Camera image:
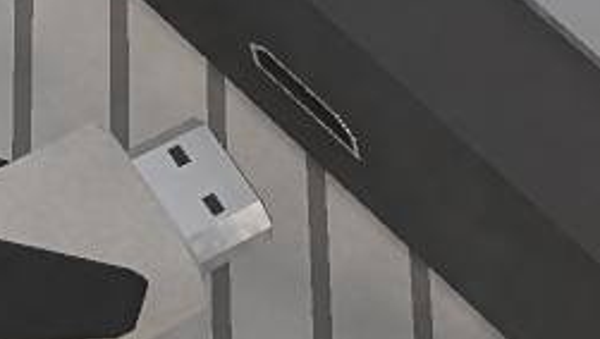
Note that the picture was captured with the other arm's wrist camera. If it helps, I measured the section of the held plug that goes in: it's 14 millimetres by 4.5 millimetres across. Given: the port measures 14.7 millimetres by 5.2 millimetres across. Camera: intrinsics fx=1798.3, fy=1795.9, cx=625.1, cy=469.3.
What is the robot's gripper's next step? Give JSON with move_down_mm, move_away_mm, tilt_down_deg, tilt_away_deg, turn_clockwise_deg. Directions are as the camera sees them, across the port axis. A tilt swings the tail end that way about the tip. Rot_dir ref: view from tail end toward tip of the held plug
{"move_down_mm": -1.4, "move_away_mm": 4.6, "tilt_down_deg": 12, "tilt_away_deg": 3, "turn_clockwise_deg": -4}

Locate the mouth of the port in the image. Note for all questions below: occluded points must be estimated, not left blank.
(303,95)

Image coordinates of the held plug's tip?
(235,171)

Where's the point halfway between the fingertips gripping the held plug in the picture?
(89,252)

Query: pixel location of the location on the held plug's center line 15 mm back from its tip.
(98,241)

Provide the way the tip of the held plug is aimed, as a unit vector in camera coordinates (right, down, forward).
[0.79, -0.50, 0.34]

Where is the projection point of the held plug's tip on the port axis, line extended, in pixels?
(218,166)

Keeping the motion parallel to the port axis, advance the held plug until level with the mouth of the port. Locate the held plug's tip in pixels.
(321,99)
